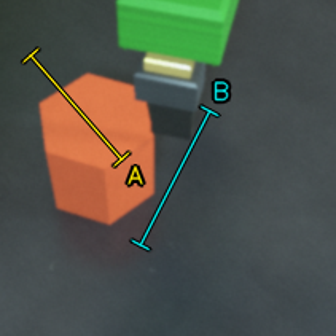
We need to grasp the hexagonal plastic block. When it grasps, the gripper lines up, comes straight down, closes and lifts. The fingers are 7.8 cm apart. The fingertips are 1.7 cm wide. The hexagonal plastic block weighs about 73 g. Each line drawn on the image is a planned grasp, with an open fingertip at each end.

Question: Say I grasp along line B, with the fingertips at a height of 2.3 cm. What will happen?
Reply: The fingers miss it, and close on air.
